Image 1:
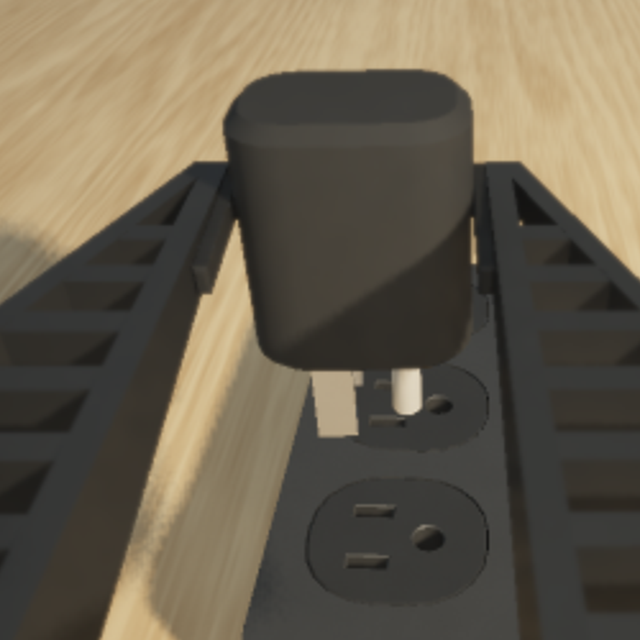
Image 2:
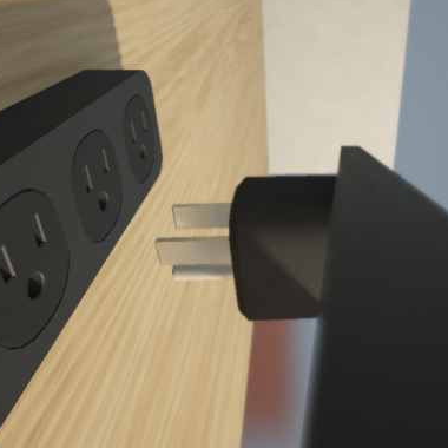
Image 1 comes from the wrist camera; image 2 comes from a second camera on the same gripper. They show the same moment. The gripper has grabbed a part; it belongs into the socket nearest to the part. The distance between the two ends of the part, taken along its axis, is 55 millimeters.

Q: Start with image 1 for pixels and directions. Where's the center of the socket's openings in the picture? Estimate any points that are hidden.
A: (397, 536)

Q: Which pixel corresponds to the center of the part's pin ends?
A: (372, 408)

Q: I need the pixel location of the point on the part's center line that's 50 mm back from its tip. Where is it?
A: (351, 131)

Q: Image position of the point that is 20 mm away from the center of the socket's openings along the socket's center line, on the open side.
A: (395, 458)

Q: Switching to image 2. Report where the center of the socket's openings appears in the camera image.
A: (29, 265)

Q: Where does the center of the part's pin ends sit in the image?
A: (170, 251)

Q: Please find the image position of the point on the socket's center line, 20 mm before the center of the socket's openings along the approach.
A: (120, 262)

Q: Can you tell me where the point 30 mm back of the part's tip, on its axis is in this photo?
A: (300, 247)

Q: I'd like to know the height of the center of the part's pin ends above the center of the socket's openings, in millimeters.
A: 32.0 mm

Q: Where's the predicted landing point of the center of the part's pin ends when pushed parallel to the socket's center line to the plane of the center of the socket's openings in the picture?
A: (22, 255)

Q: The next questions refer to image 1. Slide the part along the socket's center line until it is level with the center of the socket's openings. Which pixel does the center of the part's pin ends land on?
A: (378, 539)

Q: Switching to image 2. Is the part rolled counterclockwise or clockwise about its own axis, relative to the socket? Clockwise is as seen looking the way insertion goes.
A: Counterclockwise

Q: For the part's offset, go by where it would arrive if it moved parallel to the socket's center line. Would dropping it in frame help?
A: Yes

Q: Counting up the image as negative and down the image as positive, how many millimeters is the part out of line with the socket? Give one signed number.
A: -2.3 mm

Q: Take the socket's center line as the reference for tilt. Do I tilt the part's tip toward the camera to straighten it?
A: Yes.

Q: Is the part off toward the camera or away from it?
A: toward
